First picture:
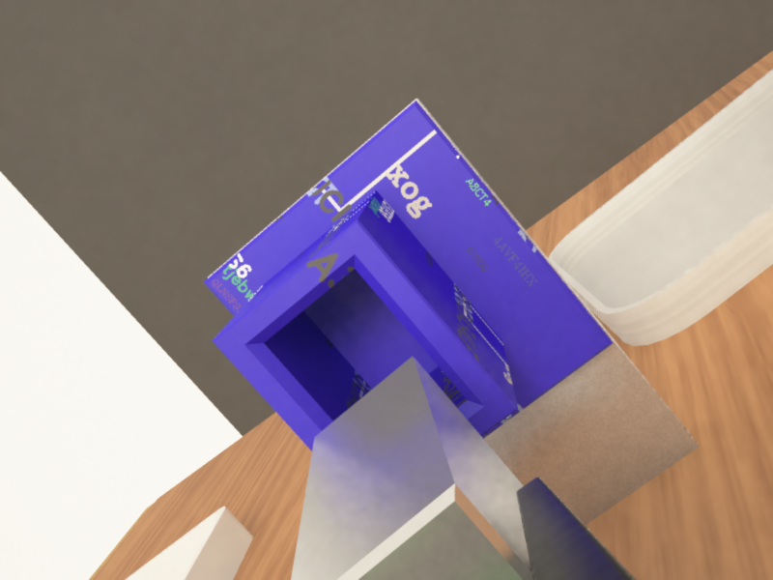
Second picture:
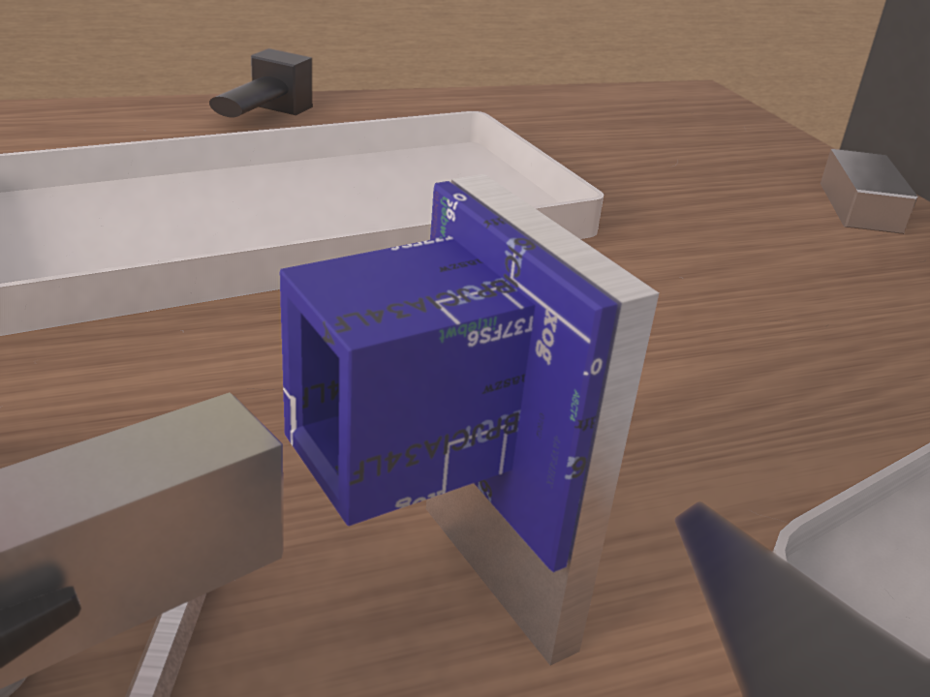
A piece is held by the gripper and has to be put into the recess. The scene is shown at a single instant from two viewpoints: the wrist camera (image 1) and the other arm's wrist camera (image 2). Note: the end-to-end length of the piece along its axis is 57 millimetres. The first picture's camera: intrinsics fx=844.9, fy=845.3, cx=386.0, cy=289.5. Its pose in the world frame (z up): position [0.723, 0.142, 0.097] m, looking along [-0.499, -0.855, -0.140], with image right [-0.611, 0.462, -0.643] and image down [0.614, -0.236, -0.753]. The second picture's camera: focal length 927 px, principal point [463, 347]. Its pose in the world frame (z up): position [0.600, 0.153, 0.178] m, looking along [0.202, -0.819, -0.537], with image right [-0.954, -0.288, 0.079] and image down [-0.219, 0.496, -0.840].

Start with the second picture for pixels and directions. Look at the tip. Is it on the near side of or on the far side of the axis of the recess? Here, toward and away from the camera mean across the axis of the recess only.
far side

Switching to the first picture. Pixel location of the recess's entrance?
[364, 375]

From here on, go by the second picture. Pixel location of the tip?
[259, 474]

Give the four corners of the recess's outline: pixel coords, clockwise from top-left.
[291, 309], [334, 361], [334, 485], [293, 428]

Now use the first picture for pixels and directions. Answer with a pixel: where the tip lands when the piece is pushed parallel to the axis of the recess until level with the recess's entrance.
[424, 433]

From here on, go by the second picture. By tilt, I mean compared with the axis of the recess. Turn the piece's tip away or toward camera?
toward

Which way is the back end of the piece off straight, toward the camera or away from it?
Toward the camera, by 8°.

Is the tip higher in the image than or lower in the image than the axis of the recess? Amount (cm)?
lower, 1.2 cm

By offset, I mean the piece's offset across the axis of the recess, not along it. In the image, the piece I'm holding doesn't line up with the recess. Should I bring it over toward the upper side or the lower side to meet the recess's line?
upper

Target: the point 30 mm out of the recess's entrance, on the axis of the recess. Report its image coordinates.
[160, 438]

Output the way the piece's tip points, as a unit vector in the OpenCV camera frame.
[0.76, -0.27, 0.59]

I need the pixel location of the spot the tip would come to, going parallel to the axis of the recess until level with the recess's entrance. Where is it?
[315, 457]

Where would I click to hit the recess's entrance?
[312, 397]

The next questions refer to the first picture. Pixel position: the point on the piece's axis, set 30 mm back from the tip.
[442, 544]

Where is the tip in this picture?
[422, 463]

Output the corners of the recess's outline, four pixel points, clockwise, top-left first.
[261, 346], [353, 271], [467, 404], [374, 474]
